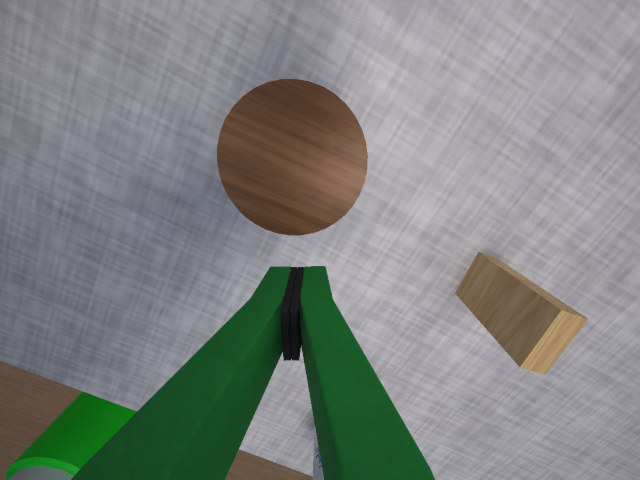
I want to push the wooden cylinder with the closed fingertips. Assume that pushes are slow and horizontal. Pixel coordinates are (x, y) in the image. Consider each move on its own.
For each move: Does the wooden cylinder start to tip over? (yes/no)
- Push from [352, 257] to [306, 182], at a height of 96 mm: yes
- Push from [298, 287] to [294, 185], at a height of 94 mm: yes
